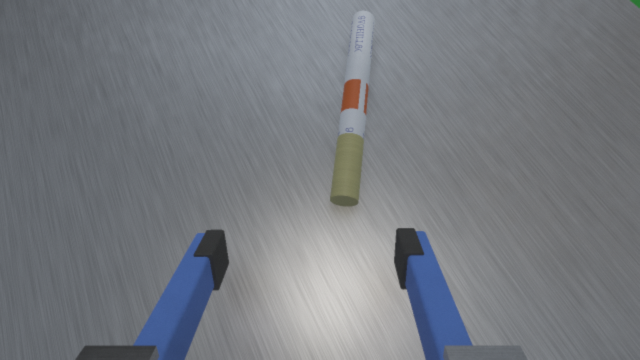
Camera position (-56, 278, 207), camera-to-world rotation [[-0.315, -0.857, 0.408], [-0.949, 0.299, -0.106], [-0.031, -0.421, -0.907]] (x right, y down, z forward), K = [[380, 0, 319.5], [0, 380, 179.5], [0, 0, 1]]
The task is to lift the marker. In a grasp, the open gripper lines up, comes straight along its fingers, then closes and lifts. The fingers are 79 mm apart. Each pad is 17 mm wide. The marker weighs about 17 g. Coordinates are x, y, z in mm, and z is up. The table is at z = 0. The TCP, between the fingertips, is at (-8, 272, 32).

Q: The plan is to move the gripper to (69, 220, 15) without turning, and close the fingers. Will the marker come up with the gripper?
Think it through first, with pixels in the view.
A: Open fingertips: (290, 109) and (420, 107)
Their height above the table: 15 mm
Way in: clear.
The fingers overlap it by 12 mm from their tips.
Width at the pads: 15 mm
Once gripped, the pads press on it about 10° from head-on.
Weight: about 17 g
Center of mass: (354, 100)
The pads can hold that.
Answer: Yes

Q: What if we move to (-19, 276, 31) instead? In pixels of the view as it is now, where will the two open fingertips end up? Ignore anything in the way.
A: (224, 272) and (396, 271)

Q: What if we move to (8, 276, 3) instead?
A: (227, 236) and (369, 234)
